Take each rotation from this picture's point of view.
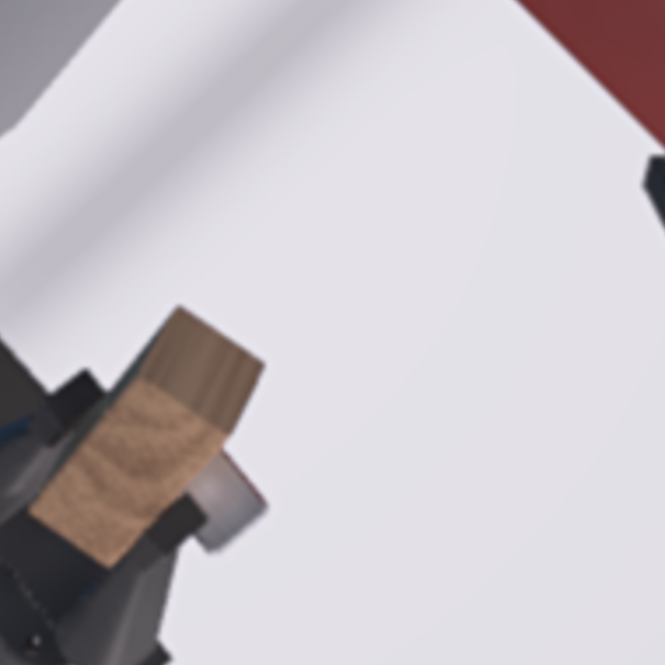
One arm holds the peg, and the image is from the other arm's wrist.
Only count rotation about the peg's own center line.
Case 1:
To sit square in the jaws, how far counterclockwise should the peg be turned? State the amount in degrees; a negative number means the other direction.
-19
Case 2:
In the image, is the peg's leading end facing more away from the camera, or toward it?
toward
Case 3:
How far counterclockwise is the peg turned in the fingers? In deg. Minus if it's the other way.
19
